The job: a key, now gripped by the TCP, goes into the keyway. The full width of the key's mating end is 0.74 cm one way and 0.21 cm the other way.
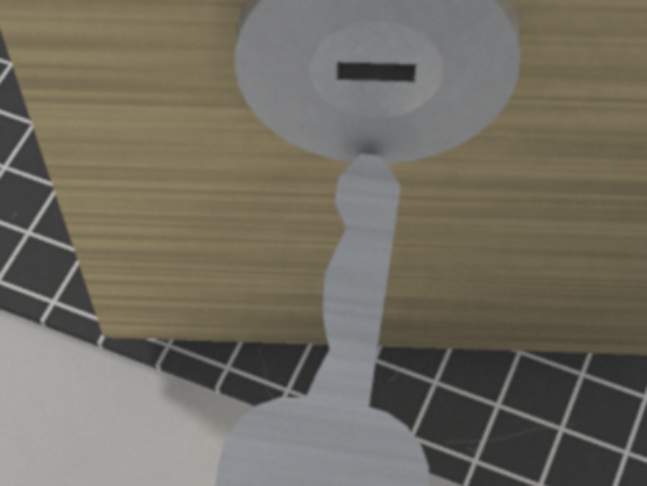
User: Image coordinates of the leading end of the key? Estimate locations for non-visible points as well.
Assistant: (370, 158)

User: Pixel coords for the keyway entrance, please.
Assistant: (376, 71)

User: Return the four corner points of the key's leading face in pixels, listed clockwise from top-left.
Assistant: (360, 153), (380, 156), (380, 162), (360, 159)

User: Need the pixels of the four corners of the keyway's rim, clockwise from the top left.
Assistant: (337, 61), (416, 63), (414, 82), (336, 79)

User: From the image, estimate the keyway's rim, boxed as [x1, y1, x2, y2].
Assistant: [336, 61, 416, 82]

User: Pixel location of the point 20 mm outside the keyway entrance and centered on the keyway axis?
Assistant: (372, 236)

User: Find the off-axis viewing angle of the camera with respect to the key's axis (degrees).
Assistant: 71°

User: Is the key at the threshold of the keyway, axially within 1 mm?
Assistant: Yes

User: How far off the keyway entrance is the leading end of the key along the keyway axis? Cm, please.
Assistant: 0.1 cm

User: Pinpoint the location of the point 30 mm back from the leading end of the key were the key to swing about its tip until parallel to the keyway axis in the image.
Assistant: (364, 399)

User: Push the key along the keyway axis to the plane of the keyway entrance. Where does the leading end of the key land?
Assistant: (370, 153)

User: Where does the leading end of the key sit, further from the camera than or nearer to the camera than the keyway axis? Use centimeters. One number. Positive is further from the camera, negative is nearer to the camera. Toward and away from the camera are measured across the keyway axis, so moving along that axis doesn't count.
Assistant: 1.2

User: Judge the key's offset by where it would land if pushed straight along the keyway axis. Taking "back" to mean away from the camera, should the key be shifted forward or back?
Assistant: forward

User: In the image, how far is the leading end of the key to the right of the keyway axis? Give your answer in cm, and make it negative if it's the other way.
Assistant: 0.0

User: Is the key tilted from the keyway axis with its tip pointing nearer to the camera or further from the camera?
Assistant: Nearer

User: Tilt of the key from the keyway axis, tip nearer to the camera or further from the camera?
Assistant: Nearer

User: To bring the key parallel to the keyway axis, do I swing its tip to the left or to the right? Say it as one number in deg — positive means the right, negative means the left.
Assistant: -7
